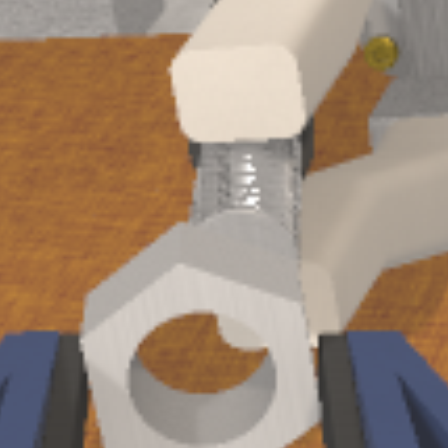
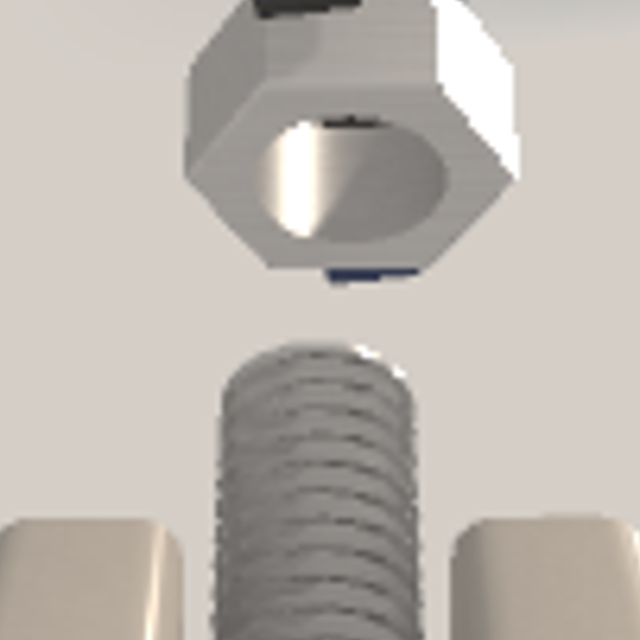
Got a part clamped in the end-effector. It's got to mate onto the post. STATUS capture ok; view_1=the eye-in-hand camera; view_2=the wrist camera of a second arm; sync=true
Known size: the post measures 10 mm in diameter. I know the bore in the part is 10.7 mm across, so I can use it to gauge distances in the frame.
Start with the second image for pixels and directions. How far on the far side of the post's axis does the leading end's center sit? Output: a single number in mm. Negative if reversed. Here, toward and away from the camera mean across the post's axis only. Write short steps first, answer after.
The second image: leading end at [350, 181], post at [316, 400]
The first image: leading end at [202, 331], post at [241, 262]
Let g be the gap along the axis, d the offset away from the second image's camera, and s the offset to the right in the second image
s ≈ 1.8 mm
In the second image it looks 11.8 mm out along the axis: 0.78 g - 0.63 d + 0.01 s = 11.8
In the first image it looks -2.6 mm across the axis (right is positive): -0.97 d - 0.23 s = -2.6
Solving: g = 16.9 mm, d = 2.3 mm
Answer: 2.3

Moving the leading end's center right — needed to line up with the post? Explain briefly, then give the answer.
Leading end at [350, 181], post at [316, 400]
Gap along the axis ≈ 16.9 mm
Pushed straight on, it lands at [353, 428]
Its miss has a component of 36.7 px right
Scale that way ≈ 19.87 px/mm
Offset = 36.7 / 19.87 = 1.8 mm
Answer: no

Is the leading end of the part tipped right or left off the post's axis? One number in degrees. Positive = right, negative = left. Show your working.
Leading end at [350, 181]
10 mm back along its center line: [349, 47]
If it were straight, that would be at [348, 54]
The difference has a component of 1.2 px right
At about 17.24 px/mm, that's 1.2 / 17.24 = 0.1 mm
Its rear end leans asin(0.1 / 10) = 1° that way, so its leading end points left
Answer: -1

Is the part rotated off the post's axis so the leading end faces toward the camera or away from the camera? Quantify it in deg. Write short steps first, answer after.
Leading end at [350, 181]
10 mm back along its center line: [349, 47]
If it were straight, that would be at [348, 54]
The difference has a component of 6.9 px toward the camera
At about 12.55 px/mm, that's 6.9 / 12.55 = 0.5 mm
Its rear end leans asin(0.5 / 10) = 3° that way, so its leading end points away from the camera
Answer: away, 3 degrees

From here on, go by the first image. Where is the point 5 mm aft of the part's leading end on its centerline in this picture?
[202, 359]

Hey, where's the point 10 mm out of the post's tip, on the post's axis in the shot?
[237, 311]

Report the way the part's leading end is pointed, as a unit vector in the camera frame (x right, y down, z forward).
[0.01, -0.39, 0.92]

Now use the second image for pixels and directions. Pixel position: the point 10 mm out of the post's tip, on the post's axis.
[316, 249]

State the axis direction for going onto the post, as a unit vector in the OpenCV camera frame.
[0.01, 0.66, -0.75]

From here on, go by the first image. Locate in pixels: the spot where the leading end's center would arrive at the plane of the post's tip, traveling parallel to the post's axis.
[212, 245]
